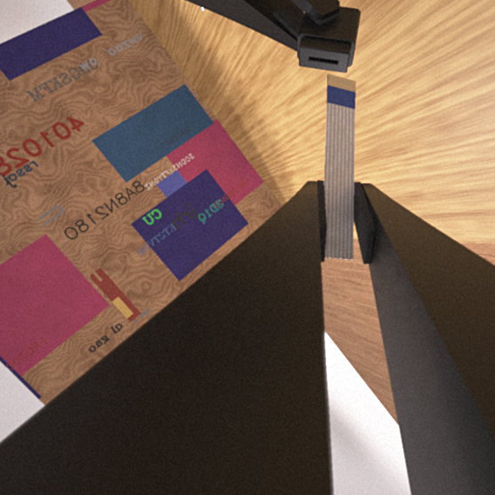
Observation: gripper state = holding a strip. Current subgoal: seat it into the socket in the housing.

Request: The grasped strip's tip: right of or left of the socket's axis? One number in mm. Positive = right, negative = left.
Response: +7.4

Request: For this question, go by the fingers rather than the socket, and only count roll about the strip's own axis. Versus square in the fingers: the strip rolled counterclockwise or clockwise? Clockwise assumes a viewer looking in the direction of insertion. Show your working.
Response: Across its tip, its midline runs from (327, 74) to (355, 81)
Square in the fingers, that would run from (326, 77) to (357, 78)
So it's rolled about 23° clockwise
=> Clockwise

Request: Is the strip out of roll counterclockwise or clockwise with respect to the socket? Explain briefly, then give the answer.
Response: Across its tip, its midline runs from (327, 74) to (355, 81)
Matched to the socket, that would run from (326, 77) to (357, 78)
So it's rolled about 23° clockwise
=> Clockwise

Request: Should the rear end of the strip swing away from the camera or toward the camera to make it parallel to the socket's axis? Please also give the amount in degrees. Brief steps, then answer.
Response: If it were straight, the strip would be seen about 43° from end-on
It's seen about 59° from end-on
Its rear end leans 59 - 43 = 16° away from the camera, so its tip points toward the camera
=> Toward, 16°

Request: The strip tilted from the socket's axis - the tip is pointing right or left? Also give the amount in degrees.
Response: Left, 9°

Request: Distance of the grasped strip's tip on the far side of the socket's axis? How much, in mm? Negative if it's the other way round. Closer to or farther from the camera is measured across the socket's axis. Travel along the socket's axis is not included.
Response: -10.1

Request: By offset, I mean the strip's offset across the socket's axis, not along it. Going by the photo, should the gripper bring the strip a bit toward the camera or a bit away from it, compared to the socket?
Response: A bit away from the camera, 10.1 mm.

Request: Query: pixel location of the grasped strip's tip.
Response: (341, 78)

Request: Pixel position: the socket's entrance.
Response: (323, 60)

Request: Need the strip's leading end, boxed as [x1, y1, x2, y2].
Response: [327, 73, 355, 82]

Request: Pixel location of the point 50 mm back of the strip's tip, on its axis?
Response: (338, 231)

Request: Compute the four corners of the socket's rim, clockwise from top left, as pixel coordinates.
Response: (309, 57), (337, 61), (337, 64), (308, 60)

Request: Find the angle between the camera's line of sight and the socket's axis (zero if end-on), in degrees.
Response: 42°

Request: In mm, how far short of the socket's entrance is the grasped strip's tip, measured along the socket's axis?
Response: 17.6 mm

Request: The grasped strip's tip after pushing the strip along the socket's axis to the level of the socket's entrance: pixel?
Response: (348, 41)

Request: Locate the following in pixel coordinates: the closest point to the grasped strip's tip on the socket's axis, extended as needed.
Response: (315, 95)
